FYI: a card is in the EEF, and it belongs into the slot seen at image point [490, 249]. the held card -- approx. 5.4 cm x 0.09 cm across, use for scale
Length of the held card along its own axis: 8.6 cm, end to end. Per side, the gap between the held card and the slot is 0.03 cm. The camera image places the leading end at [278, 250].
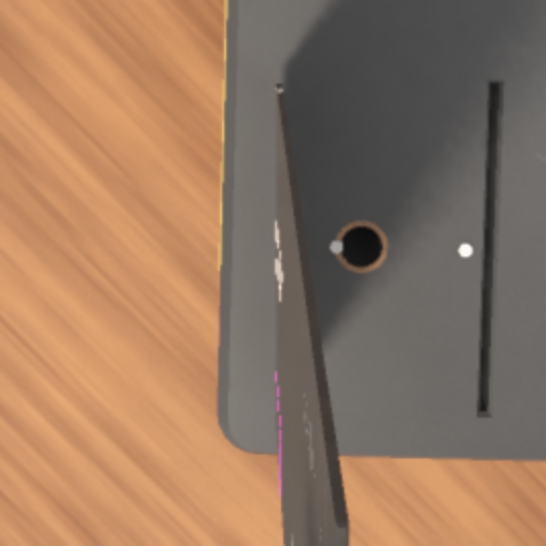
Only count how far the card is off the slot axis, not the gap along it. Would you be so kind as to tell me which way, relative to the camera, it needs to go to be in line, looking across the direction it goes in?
Away from the camera
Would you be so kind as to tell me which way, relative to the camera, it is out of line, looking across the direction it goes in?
Toward the camera
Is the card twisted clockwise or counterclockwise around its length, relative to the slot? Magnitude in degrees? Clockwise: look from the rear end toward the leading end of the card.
Counterclockwise, 1°
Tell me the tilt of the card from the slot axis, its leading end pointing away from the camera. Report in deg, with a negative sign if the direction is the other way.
0
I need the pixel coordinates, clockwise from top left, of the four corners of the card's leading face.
[275, 91], [281, 91], [281, 406], [275, 406]
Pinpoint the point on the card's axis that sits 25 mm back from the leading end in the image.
[287, 347]
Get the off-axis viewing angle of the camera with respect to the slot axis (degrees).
31°
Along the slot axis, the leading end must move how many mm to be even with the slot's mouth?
2.4 mm
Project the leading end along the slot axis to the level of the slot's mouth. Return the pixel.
[277, 242]
